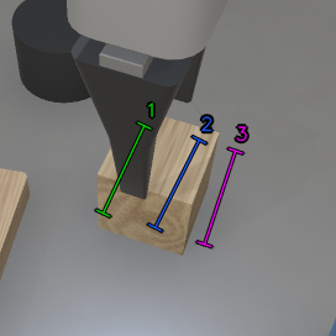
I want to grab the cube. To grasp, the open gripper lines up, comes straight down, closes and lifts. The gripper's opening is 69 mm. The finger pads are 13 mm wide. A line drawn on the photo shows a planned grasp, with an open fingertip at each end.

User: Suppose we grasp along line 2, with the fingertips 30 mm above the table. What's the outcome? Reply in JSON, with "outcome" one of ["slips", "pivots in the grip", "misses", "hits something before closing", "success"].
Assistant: {"outcome": "success"}
